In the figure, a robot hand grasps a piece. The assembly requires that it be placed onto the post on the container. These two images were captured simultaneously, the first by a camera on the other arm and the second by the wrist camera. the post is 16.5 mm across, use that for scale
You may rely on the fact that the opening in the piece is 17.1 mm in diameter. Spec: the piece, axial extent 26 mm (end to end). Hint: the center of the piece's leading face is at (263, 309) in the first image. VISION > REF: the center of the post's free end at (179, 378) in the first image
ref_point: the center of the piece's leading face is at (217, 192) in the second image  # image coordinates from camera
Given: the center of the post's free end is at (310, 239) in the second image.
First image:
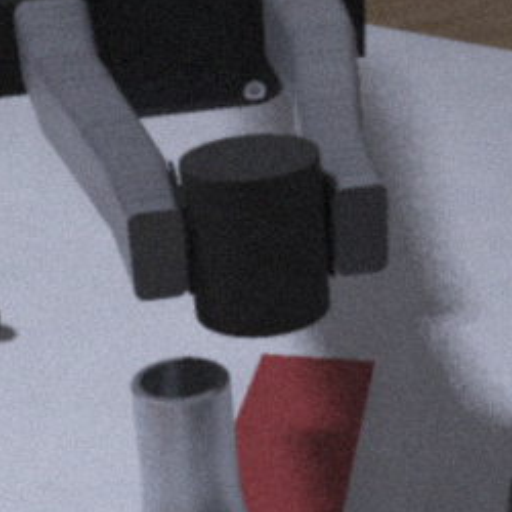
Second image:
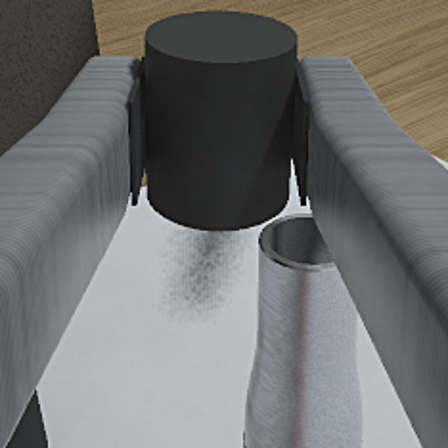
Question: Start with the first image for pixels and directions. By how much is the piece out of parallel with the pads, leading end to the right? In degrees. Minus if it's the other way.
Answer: 1
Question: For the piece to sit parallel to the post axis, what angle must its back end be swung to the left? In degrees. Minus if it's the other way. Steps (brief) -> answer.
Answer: Leading end at (263, 309)
20 mm back along its center line: (252, 193)
If it were straight, that would be at (255, 193)
The difference has a component of 2.8 px to the left
At about 6.4 px/mm, that's 2.8 / 6.4 = 0.4 mm
Its back end leans asin(0.4 / 20) = 1° that way, so its leading end points to the right
Answer: -1
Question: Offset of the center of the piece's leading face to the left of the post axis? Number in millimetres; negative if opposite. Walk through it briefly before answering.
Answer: Leading end at (263, 309), post at (179, 378)
Gap along the axis ≈ 9.7 mm
Pushed straight on, it lands at (266, 361)
Its miss has a component of 87.8 px to the right
Scale that way ≈ 6.06 px/mm
Offset = 87.8 / 6.06 = 14.5 mm
Answer: -14.5
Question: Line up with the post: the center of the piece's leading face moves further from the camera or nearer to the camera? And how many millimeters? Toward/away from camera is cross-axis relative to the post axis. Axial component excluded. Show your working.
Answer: The first image: leading end at (263, 309), post at (179, 378)
The second image: leading end at (217, 192), post at (310, 239)
Let g be the gap along the axis, d the offset away from the first image's camera, and s the offset to the right in the first image
s ≈ 14.5 mm
In the first image it looks 9.9 mm out along the axis: 0.89 g + 0.46 d - 0.02 s = 9.9
In the second image it looks 6.1 mm out along the axis: 0.84 g - 0.55 d - 0.01 s = 6.1
Solving: g = 9.7 mm, d = 3.4 mm
Answer: nearer, 3.4 mm
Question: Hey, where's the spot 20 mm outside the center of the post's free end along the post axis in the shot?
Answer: (168, 266)
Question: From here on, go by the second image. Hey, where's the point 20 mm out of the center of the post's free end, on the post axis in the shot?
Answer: (314, 126)
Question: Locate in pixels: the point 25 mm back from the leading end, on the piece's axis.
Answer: (221, 41)
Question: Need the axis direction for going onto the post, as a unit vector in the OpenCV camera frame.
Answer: [0.00, 0.95, 0.32]
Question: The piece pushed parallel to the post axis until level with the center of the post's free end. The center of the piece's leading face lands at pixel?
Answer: (218, 246)
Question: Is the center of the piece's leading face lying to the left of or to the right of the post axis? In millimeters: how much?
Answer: left, 14.6 mm
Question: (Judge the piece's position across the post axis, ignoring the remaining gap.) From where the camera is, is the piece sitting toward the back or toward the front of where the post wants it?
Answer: front
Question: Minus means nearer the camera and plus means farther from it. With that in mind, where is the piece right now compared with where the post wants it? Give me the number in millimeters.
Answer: -2.8 mm
